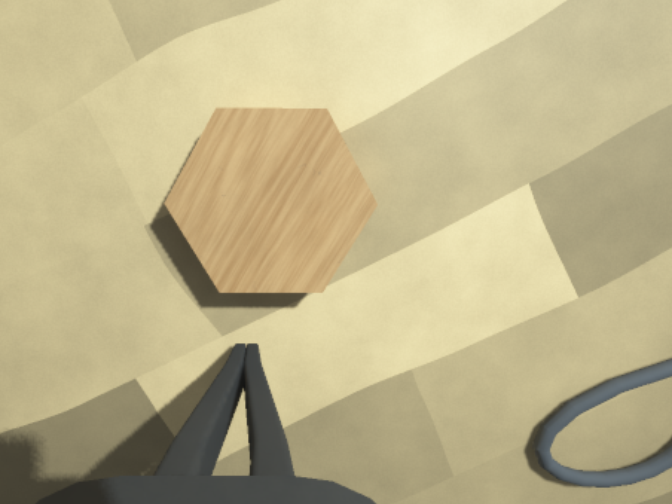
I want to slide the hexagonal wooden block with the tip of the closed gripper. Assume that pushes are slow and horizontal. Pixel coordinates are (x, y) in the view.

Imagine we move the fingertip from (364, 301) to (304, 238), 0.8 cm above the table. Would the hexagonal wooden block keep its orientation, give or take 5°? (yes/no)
yes
